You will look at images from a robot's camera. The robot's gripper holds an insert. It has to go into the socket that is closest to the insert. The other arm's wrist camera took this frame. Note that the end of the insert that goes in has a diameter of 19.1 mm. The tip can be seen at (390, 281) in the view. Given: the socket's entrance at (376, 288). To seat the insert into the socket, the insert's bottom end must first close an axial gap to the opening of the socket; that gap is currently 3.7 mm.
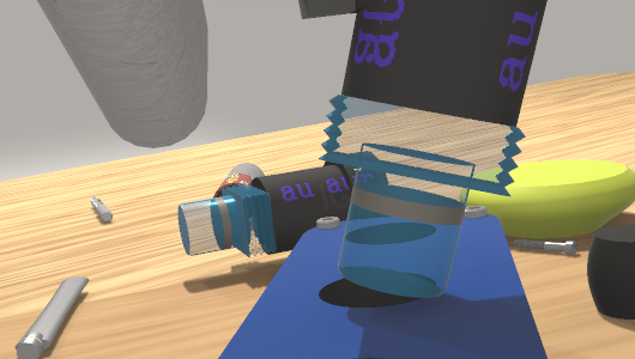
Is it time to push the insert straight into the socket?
No. Tilt the insert's top 16° left and 3° closer to the camera, pivoting on its tip. Move the insert 3 mm left and 8 mm farther from the camera. Then push it straight in.
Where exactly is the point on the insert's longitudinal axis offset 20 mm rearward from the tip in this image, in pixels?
(415, 167)
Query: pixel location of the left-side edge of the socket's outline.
(318, 293)
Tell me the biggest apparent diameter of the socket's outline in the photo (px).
118
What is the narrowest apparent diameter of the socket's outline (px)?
34
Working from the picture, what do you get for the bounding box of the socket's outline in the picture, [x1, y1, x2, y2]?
[318, 272, 435, 307]
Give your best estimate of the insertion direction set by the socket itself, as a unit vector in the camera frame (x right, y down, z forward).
[0.12, 0.96, 0.27]
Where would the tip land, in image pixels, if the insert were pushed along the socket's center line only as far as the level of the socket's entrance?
(392, 301)
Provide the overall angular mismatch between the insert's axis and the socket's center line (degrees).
17
